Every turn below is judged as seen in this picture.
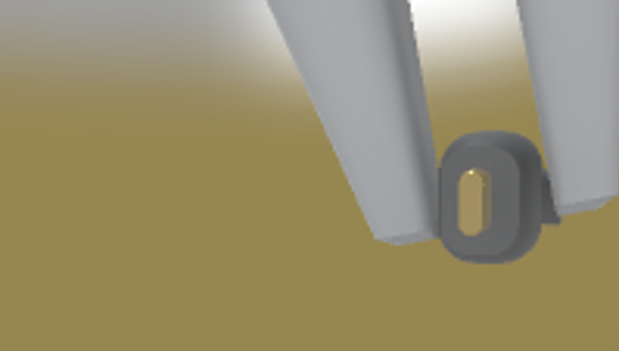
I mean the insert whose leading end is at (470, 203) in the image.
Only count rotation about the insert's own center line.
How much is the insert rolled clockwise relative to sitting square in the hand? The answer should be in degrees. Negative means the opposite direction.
11
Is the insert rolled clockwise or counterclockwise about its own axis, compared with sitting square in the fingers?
clockwise
